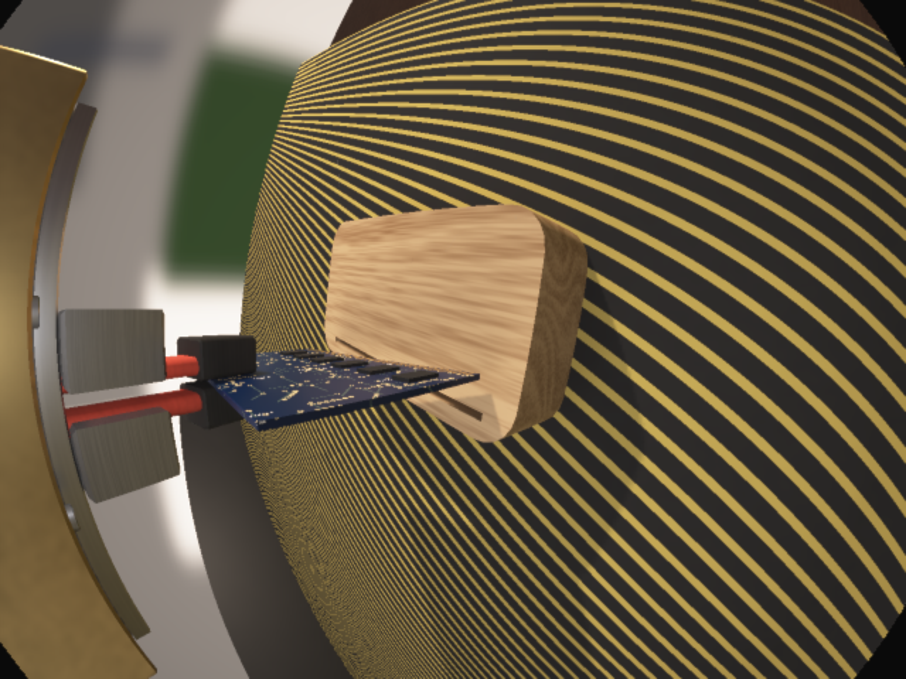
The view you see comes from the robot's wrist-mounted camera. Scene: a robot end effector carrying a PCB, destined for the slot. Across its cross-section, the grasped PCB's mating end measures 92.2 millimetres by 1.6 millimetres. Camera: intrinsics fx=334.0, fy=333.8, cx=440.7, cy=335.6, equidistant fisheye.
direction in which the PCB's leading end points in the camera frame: [0.66, -0.05, 0.75]
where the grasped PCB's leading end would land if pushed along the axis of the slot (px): (388, 358)
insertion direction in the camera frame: [0.74, -0.02, 0.67]
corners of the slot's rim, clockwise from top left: (336, 337), (478, 411), (476, 419), (336, 342)
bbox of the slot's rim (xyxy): [336, 337, 478, 419]
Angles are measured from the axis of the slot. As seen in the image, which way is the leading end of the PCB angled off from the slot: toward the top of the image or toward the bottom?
top
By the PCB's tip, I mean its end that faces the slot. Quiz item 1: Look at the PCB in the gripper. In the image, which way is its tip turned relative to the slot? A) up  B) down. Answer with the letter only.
A
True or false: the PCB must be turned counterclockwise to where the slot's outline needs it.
False
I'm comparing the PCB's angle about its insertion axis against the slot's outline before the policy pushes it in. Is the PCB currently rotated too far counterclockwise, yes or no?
Yes.
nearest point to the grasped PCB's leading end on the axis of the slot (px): (368, 369)
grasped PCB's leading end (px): (369, 360)
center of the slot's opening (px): (386, 367)
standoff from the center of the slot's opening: 7.7 mm
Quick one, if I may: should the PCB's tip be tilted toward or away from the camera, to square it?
Toward
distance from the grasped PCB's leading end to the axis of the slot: 3.5 mm
